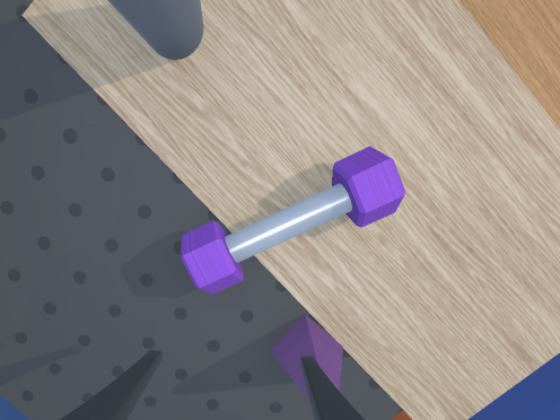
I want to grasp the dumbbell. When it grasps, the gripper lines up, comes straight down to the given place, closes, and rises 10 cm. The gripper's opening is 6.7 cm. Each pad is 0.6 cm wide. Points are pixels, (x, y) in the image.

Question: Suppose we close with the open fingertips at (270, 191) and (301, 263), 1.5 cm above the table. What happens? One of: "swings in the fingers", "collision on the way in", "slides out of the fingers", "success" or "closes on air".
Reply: success
